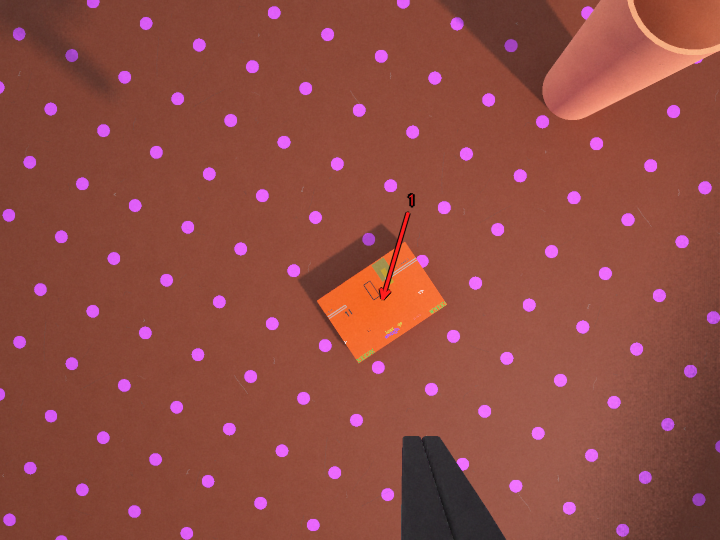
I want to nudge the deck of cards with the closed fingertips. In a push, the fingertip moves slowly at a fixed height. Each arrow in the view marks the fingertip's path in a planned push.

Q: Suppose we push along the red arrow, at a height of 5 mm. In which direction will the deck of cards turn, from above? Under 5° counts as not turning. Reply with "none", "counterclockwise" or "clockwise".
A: clockwise
